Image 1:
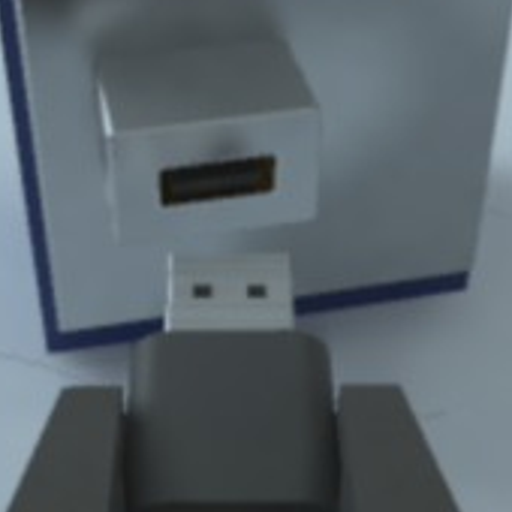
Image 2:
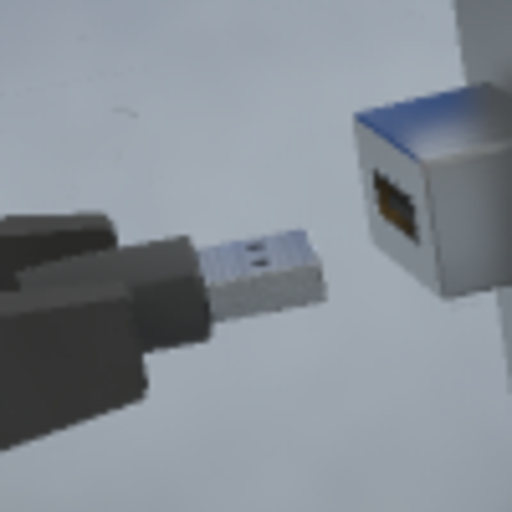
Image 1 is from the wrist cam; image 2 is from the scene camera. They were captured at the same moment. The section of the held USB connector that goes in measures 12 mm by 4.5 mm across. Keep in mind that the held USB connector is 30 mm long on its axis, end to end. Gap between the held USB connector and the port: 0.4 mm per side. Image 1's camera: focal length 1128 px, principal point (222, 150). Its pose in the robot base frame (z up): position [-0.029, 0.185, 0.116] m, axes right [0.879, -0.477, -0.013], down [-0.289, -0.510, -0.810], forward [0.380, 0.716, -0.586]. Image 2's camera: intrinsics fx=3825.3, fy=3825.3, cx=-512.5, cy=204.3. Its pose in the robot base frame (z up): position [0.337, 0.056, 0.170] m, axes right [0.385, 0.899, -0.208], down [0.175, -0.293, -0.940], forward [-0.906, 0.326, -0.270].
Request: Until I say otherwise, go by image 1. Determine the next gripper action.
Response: Swing the held USB connector's tail end 11° right, pivoting on its leading end. Shift the held USB connector 2 mm right and 4 mm closer to the camera. Then guide it straight in.
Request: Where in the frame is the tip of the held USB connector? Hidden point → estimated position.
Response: (229, 268)
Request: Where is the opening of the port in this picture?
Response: (217, 180)
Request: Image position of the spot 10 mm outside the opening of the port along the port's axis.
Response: (237, 240)
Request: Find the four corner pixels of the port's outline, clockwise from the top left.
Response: (157, 168), (276, 153), (275, 192), (159, 207)
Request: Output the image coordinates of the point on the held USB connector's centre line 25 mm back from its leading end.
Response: (231, 471)
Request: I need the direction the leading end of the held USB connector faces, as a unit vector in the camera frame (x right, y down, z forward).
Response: [0.00, -0.60, 0.80]
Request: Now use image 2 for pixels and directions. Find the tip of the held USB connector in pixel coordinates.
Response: (317, 264)
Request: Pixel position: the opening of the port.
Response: (395, 206)
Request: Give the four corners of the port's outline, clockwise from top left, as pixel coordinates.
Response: (372, 167), (412, 197), (420, 245), (379, 213)
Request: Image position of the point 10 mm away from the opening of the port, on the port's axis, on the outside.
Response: (302, 228)
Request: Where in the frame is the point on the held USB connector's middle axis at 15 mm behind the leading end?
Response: (173, 292)
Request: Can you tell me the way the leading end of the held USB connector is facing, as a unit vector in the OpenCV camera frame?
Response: [0.97, -0.19, -0.15]
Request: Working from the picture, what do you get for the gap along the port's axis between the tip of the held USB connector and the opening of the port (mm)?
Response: 9 mm
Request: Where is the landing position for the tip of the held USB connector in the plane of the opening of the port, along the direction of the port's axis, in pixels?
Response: (400, 244)
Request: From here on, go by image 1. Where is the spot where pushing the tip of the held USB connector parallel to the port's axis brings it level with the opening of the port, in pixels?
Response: (212, 214)
